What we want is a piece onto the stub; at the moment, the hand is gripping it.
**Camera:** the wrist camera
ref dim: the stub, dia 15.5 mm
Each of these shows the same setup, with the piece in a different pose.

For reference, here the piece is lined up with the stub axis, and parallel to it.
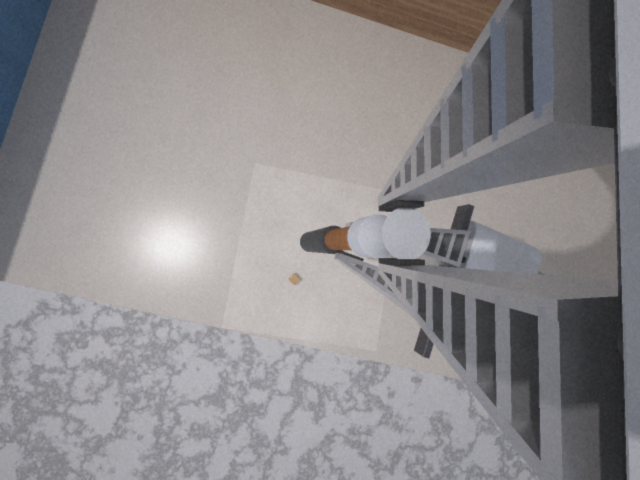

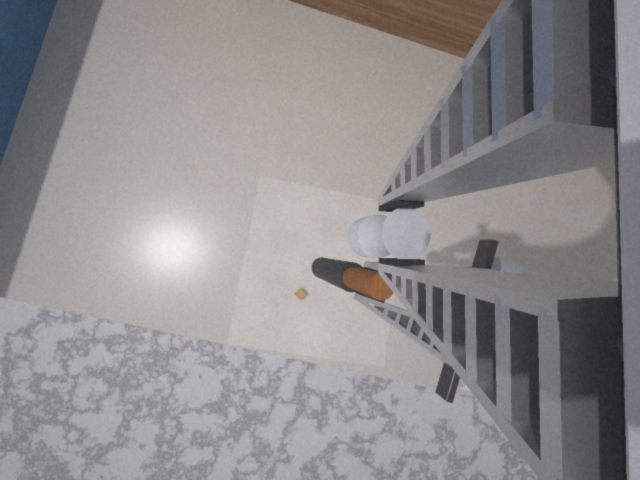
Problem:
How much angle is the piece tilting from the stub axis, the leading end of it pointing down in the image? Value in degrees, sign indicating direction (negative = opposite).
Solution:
0
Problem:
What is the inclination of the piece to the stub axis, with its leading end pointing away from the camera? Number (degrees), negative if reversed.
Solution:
0
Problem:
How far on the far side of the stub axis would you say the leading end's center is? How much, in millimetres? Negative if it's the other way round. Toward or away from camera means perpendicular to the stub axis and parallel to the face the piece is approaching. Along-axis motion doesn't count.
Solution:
-14.1
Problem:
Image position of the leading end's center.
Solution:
(366, 237)
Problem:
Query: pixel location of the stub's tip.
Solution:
(382, 286)
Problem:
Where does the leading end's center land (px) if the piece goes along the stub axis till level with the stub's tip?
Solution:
(365, 237)

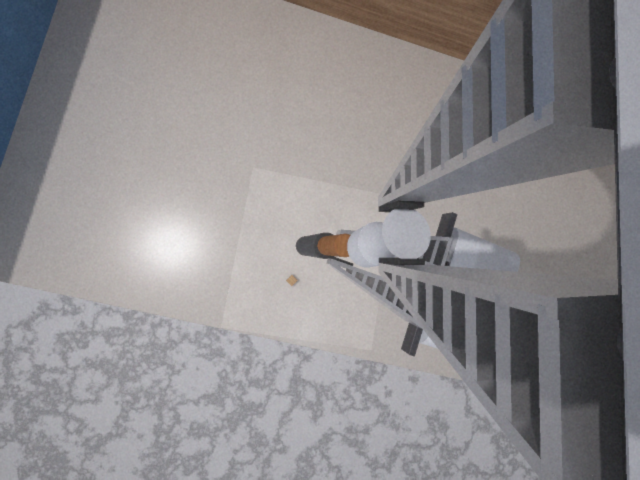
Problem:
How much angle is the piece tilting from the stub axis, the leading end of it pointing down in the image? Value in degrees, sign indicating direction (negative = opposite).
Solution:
8
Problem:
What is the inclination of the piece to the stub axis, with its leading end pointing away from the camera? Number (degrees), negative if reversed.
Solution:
0
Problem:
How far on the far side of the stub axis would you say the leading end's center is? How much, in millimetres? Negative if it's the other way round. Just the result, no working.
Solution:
1.5
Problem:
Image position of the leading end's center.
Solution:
(366, 247)
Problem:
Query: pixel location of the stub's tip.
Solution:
(346, 245)
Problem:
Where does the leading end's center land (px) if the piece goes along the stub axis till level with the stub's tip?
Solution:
(348, 247)

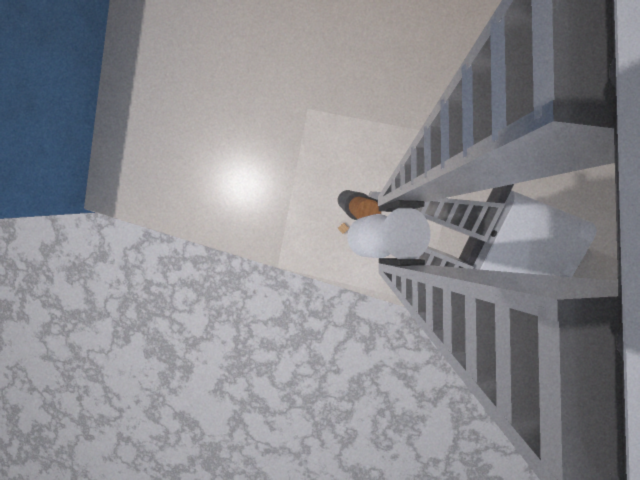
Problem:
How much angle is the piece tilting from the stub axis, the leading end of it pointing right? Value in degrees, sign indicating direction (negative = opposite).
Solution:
-13
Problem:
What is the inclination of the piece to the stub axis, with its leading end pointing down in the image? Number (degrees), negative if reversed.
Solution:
12
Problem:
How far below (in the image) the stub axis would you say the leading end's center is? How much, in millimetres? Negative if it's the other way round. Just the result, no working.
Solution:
11.5
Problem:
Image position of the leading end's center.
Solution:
(366, 237)
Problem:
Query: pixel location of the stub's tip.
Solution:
(369, 212)
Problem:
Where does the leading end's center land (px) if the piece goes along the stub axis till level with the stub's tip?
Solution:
(360, 231)

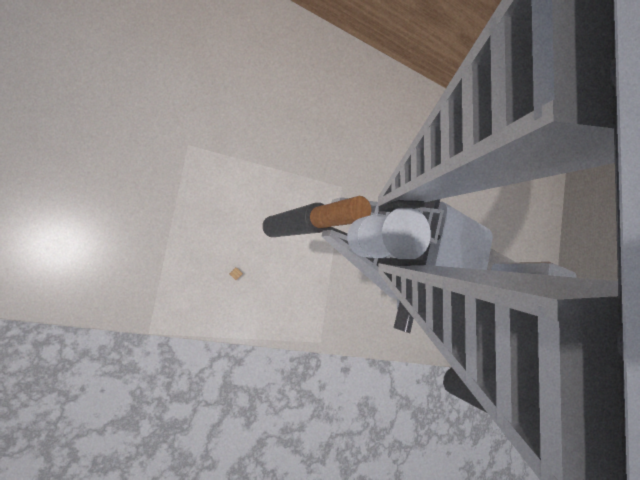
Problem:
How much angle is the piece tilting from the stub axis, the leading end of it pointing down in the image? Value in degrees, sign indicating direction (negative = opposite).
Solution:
2
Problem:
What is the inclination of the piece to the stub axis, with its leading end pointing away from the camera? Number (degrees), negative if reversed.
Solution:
16
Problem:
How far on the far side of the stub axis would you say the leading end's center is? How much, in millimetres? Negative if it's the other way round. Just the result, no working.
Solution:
-3.2
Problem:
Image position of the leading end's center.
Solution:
(366, 237)
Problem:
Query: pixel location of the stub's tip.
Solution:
(361, 209)
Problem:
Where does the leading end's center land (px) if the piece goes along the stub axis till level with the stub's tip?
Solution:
(360, 237)

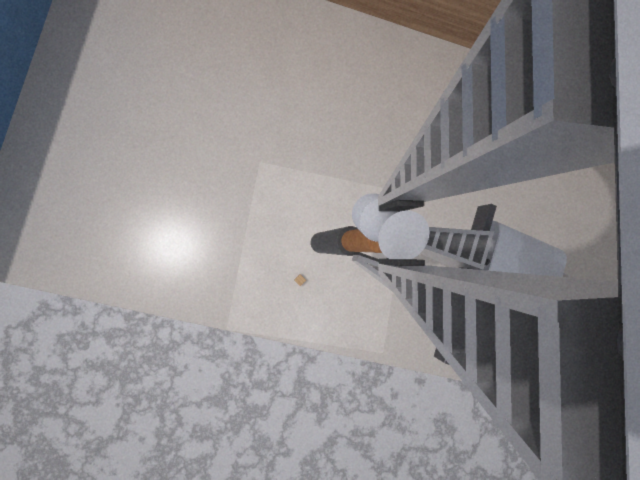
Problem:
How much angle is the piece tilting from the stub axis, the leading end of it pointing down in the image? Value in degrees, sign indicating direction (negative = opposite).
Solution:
-18
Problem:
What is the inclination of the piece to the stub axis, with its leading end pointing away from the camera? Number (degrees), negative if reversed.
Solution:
8
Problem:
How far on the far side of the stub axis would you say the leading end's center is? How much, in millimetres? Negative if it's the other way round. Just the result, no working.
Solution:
-5.0
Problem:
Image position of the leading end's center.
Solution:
(371, 213)
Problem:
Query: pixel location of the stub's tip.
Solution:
(380, 239)
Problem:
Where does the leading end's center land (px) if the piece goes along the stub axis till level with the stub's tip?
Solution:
(368, 213)

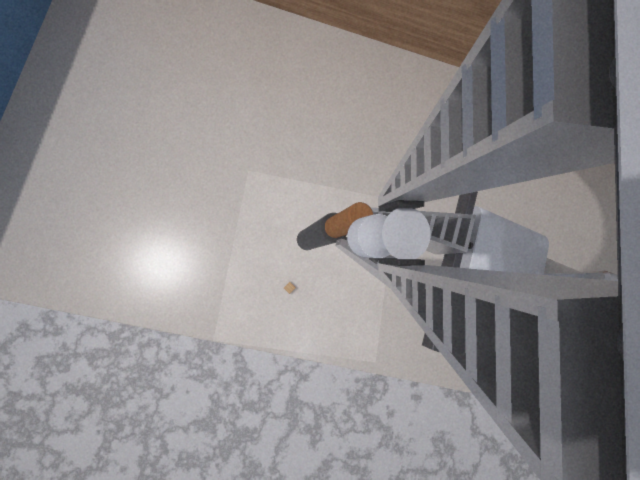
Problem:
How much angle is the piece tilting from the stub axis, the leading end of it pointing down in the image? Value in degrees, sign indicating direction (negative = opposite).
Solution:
-3
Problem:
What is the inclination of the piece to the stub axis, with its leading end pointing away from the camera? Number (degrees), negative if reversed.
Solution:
3
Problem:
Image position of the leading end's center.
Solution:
(366, 237)
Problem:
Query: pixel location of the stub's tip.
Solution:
(361, 215)
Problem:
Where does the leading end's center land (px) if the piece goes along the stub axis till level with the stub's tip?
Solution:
(364, 237)

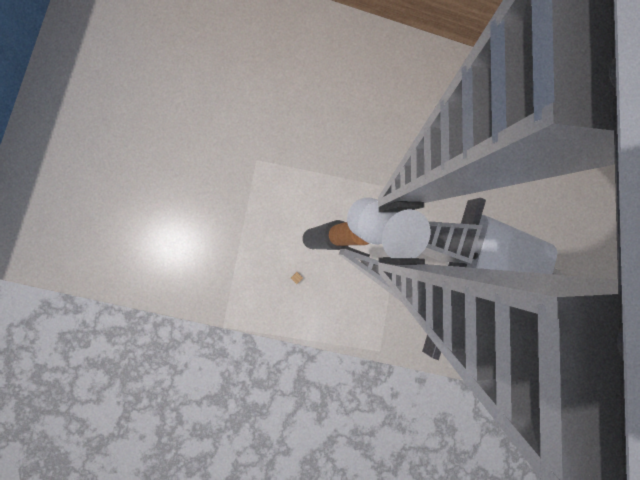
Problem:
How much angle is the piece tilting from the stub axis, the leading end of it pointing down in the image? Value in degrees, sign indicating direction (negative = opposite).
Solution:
-16
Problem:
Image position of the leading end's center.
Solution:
(365, 217)
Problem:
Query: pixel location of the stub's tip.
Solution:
(364, 231)
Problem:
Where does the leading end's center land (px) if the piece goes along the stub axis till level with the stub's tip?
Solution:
(363, 217)
